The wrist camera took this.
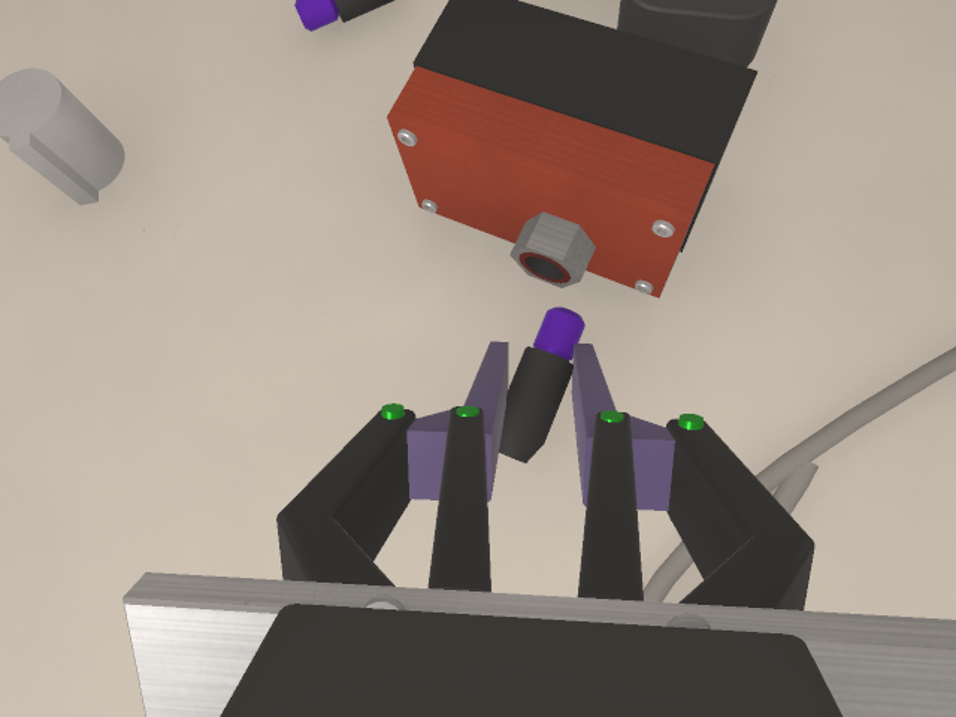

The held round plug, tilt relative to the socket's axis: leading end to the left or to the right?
Left
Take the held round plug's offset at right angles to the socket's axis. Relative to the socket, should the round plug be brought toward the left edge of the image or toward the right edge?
It should be brought toward the left edge.
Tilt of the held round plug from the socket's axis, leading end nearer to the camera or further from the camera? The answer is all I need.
Nearer
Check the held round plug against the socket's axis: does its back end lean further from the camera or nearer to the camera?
Further
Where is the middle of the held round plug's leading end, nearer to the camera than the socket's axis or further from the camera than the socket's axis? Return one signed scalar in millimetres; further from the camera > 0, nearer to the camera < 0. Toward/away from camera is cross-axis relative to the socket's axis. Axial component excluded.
-2
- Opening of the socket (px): (544, 268)
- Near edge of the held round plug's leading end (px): (570, 309)
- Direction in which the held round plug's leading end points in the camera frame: [0.39, -0.91, 0.14]
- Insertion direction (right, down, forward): [0.43, -0.87, 0.23]
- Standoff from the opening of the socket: 10 mm
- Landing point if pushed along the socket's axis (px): (582, 283)
